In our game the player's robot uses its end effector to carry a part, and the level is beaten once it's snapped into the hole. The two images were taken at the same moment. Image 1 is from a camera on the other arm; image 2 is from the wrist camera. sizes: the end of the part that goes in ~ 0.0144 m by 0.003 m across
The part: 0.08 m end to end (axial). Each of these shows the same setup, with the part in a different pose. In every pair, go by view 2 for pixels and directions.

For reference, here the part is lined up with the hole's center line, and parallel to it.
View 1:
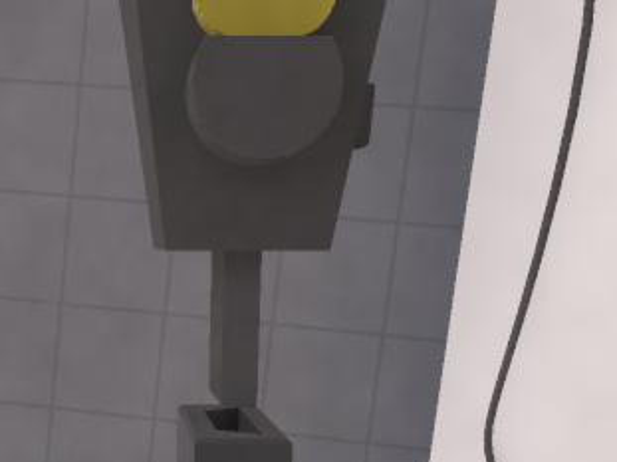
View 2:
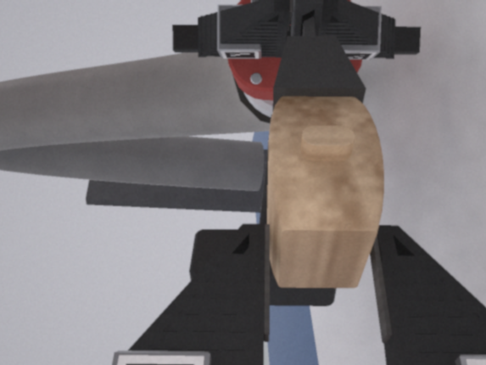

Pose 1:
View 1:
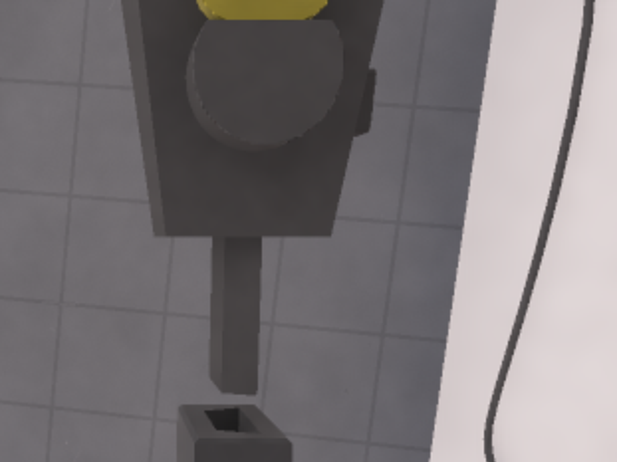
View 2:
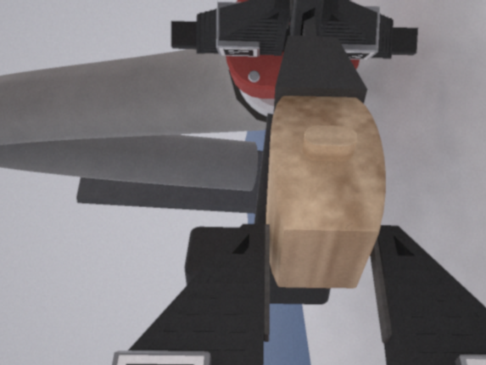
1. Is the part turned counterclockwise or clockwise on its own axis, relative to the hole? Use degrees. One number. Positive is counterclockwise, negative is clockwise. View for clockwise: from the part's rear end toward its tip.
0
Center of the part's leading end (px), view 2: (307, 36)
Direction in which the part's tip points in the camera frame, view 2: [0.01, -0.81, 0.59]
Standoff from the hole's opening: 3.3 mm

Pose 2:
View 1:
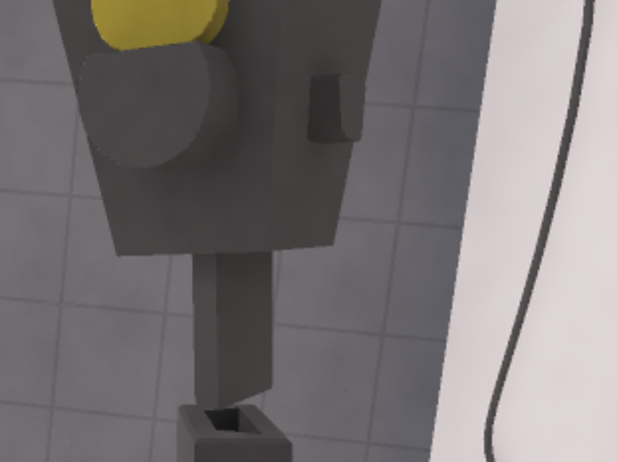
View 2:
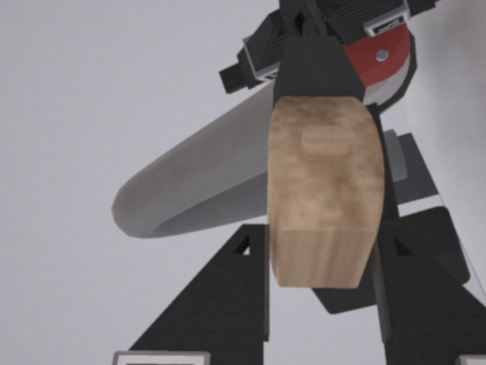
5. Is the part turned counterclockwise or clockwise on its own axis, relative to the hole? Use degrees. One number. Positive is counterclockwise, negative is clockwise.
-28
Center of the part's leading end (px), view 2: (306, 36)
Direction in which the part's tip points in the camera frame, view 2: [0.01, -0.81, 0.59]
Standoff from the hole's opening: 2.0 mm

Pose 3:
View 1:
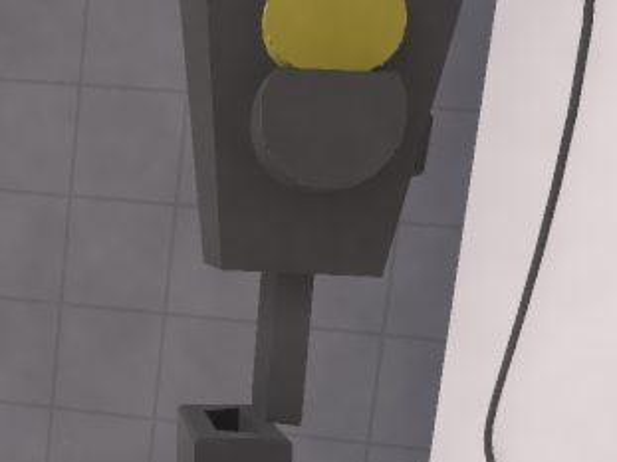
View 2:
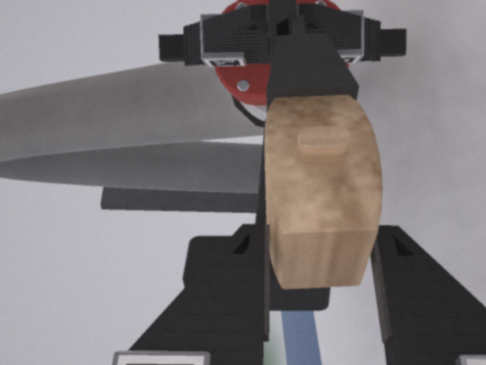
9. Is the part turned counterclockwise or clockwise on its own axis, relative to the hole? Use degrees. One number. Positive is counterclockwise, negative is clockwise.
-1
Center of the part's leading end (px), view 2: (297, 34)
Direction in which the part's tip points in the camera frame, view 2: [-0.03, -0.81, 0.58]
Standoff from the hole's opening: 0.3 mm

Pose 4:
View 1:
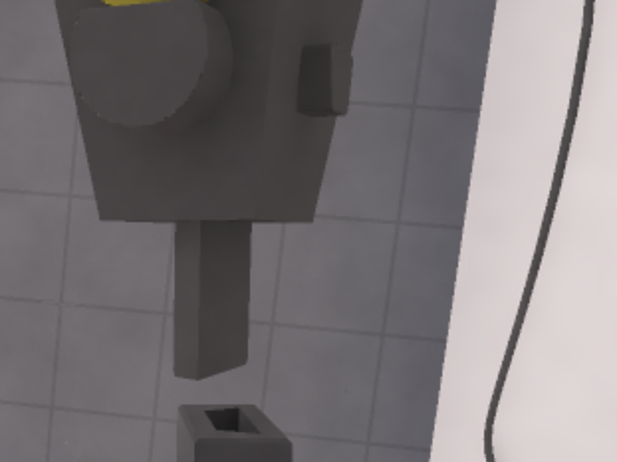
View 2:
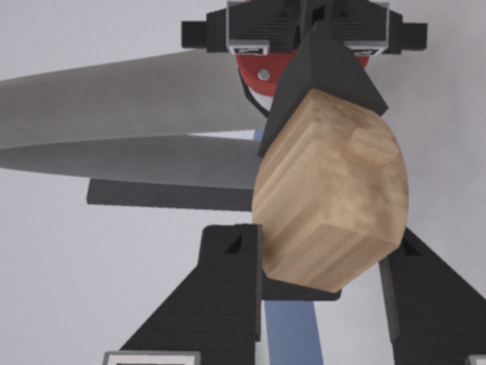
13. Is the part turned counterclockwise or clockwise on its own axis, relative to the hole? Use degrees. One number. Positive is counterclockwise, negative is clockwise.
-25
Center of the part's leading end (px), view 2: (311, 36)
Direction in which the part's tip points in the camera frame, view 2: [0.01, -0.81, 0.59]
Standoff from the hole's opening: 4.6 mm
